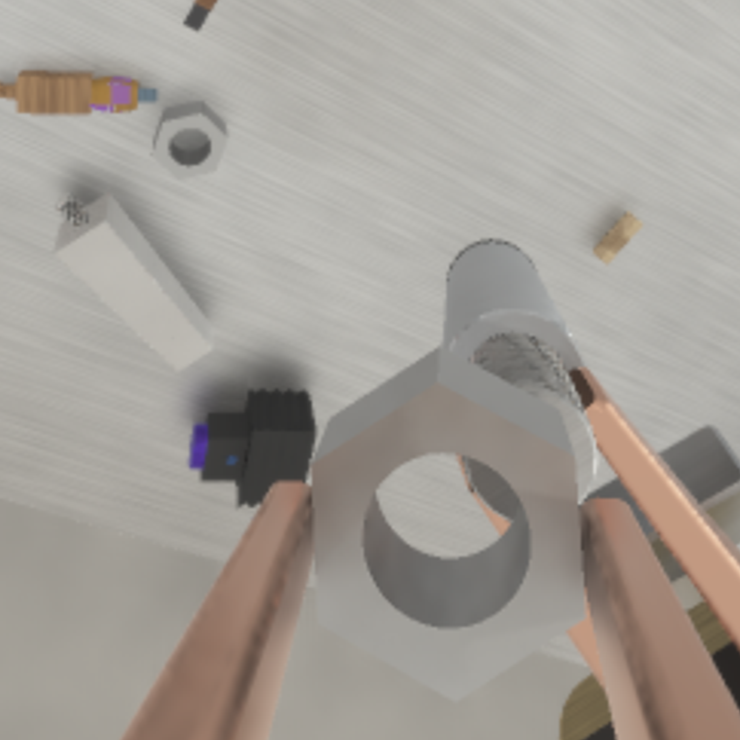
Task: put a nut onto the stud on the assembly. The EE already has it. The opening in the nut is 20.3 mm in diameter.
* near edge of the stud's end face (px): [523, 391]
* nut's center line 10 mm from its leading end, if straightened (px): [447, 511]
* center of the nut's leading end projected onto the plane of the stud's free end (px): [448, 467]
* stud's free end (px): [530, 456]
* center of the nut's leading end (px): [447, 481]
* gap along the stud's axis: 5 mm
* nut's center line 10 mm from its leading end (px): [447, 514]
